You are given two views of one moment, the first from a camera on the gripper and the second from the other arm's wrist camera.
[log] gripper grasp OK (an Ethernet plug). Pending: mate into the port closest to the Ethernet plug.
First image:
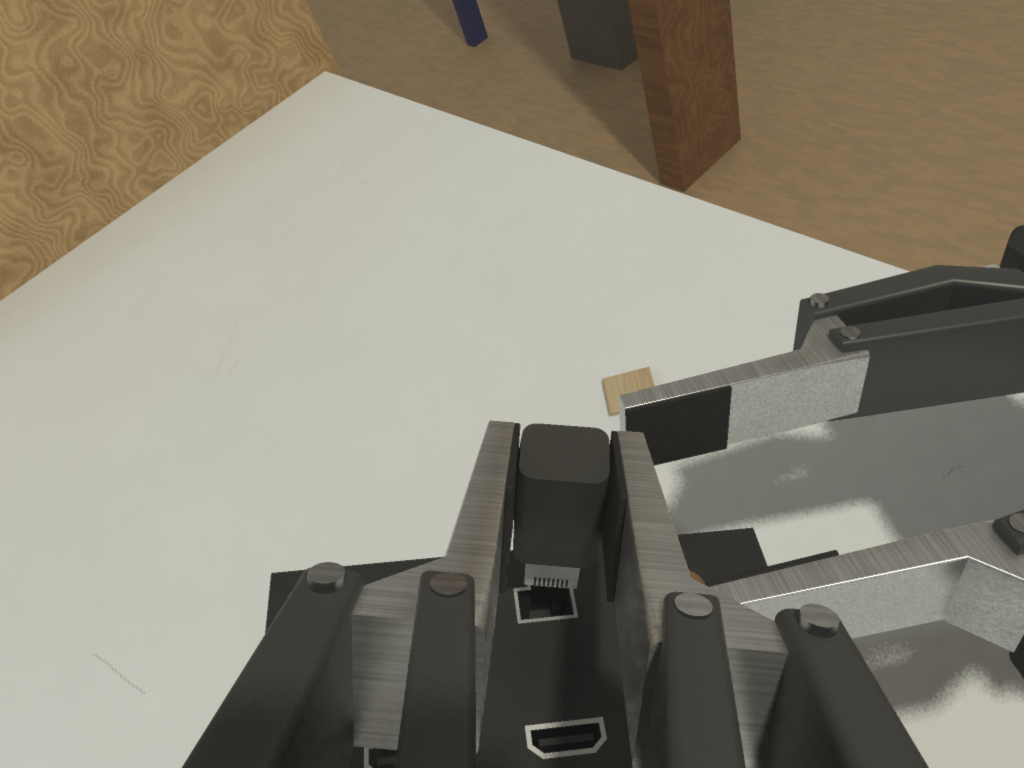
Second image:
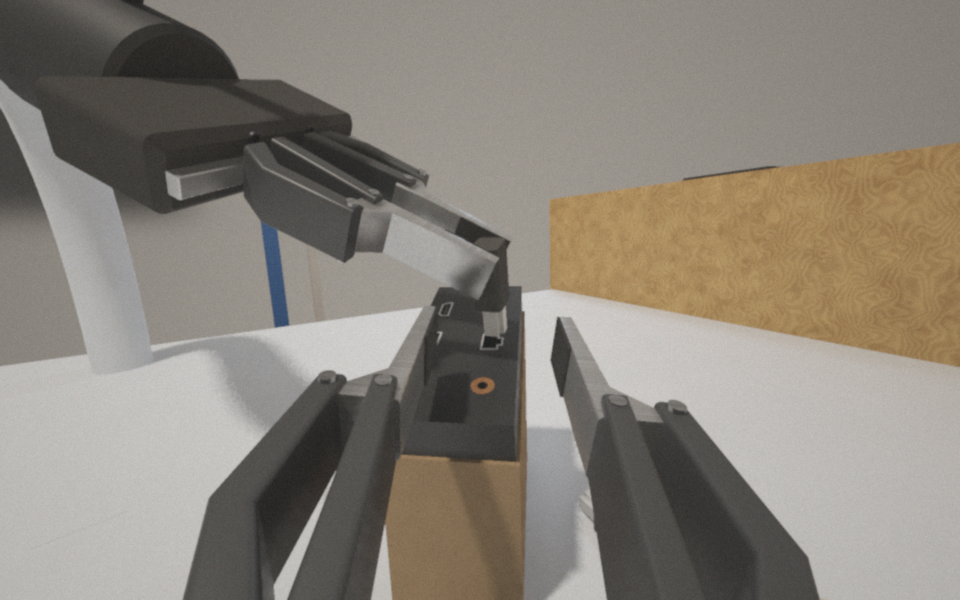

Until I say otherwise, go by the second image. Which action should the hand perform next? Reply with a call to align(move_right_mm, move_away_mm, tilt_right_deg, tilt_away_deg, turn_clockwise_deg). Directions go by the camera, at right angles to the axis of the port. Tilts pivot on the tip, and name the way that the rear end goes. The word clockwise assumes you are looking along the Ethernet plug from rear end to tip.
align(-2.8, 1.7, 1, 0, -11)
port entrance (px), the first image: [545, 602]
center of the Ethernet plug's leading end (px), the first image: [551, 573]
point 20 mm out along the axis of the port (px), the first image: [549, 557]
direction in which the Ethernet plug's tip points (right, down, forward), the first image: [-0.02, 0.67, 0.74]
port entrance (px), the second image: [490, 341]
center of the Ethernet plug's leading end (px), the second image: [494, 330]
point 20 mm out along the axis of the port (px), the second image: [487, 307]
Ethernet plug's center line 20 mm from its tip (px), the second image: [491, 294]
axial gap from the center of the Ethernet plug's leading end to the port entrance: 7.7 mm
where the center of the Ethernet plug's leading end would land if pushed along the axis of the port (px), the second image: [495, 343]
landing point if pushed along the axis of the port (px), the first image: [549, 590]
